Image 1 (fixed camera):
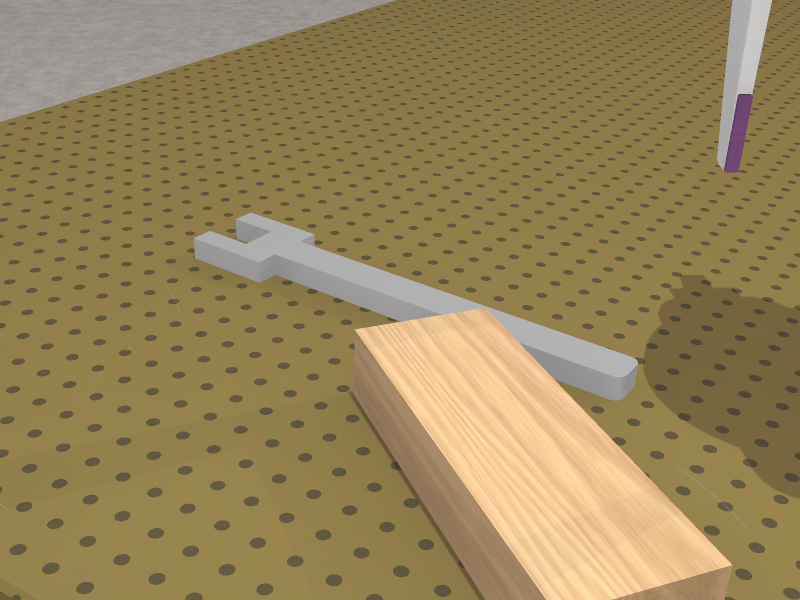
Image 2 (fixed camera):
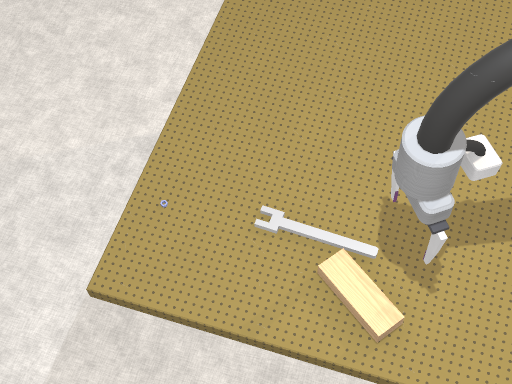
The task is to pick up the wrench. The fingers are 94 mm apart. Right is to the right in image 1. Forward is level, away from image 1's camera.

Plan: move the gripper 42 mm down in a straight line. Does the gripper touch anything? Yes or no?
No
